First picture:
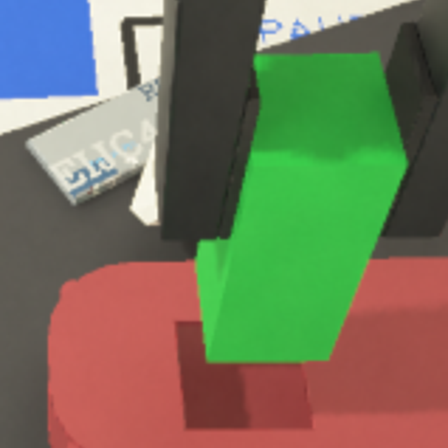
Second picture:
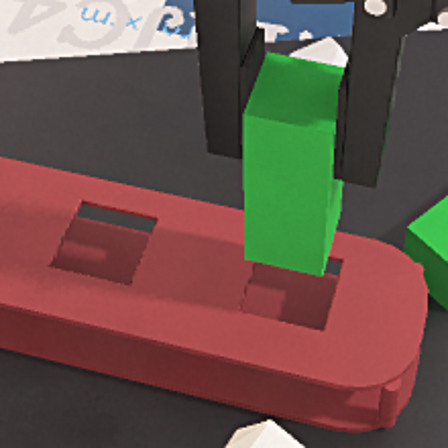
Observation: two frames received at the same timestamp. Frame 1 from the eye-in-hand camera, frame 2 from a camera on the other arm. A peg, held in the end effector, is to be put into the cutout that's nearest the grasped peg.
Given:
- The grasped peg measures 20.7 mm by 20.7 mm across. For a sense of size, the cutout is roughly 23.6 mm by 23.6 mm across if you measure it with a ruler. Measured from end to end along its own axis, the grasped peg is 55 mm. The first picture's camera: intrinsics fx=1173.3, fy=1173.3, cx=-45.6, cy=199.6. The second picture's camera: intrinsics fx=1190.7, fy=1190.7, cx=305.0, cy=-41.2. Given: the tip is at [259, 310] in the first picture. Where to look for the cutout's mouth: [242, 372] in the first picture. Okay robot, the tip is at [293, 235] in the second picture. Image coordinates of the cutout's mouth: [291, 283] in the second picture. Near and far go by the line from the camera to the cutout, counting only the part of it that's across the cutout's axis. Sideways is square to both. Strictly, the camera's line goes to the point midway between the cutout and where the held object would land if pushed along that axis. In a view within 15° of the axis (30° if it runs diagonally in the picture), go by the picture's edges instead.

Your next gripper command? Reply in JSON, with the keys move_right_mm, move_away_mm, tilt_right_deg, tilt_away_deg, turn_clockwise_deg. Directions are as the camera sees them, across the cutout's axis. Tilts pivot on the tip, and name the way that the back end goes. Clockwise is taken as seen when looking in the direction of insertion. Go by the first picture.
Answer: {"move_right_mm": 0.2, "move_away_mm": -0.4, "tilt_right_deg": 0, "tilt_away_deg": 0, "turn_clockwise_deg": 0}

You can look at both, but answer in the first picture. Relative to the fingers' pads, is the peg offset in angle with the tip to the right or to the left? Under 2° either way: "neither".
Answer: neither

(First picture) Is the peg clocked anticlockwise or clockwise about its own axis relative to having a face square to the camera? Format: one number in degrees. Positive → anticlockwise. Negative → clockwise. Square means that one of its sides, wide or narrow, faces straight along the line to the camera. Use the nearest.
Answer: 21
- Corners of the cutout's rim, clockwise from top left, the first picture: [175, 320], [295, 319], [314, 428], [186, 428]
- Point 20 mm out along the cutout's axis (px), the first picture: [257, 319]
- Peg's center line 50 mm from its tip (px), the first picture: [310, 131]
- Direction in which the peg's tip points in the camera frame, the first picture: [0.06, 0.59, 0.80]
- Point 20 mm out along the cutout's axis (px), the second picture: [293, 239]
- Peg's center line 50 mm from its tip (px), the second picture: [298, 106]
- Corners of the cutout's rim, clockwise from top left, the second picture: [261, 240], [343, 258], [323, 330], [238, 310]
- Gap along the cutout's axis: 22.4 mm
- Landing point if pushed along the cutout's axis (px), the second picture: [291, 285]
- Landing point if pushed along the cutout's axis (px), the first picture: [242, 370]
